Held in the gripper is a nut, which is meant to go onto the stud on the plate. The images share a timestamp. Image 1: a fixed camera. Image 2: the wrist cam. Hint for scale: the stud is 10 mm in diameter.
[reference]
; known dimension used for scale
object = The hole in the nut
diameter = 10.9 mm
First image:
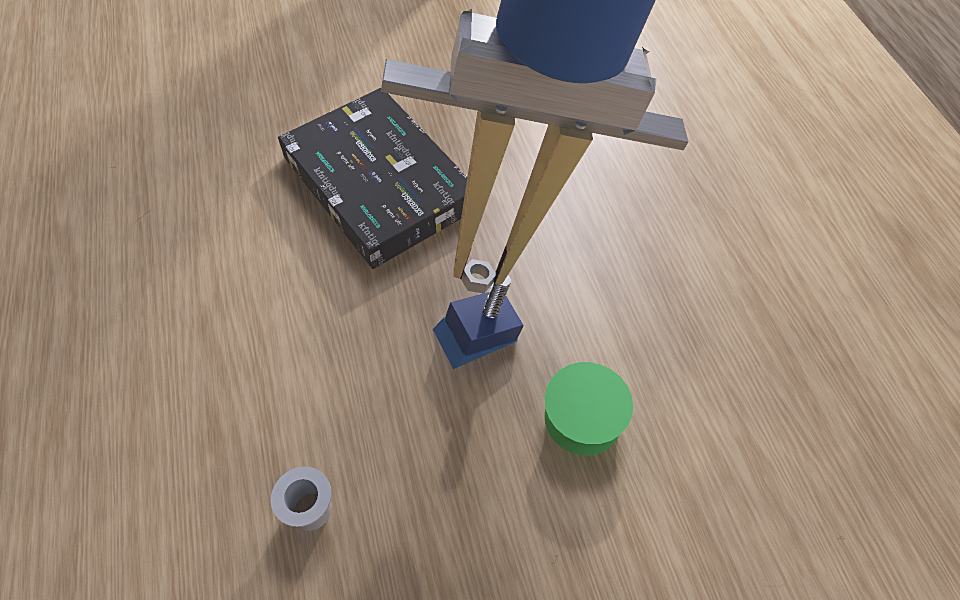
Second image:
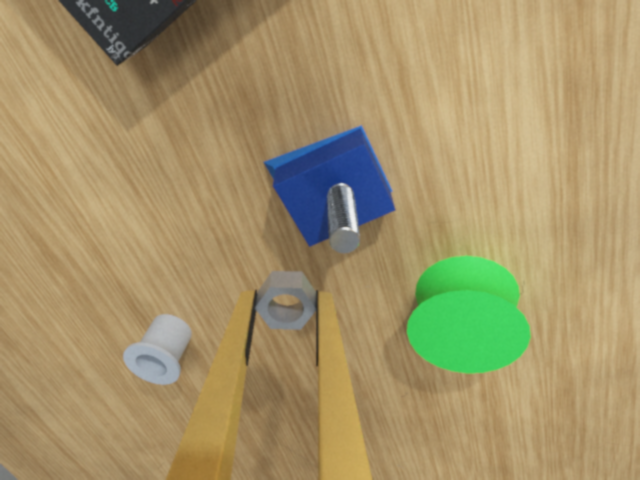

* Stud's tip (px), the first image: (503, 279)
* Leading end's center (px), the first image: (476, 281)
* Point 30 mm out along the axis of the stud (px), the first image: (516, 245)
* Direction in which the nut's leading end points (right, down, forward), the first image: [-0.22, 0.60, 0.77]
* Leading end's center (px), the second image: (287, 291)
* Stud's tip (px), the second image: (344, 241)
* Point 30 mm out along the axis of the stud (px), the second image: (349, 300)
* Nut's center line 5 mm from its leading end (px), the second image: (286, 301)
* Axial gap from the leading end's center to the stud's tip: 9.9 mm
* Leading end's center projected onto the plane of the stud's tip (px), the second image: (288, 273)
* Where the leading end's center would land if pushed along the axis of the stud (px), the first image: (472, 292)
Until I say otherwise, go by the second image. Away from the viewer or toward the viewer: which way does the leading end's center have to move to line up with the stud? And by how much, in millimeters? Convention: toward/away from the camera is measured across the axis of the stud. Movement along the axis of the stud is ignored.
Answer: Toward, 12.5 mm
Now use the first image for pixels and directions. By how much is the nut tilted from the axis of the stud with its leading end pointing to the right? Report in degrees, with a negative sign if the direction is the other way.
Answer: 0.1
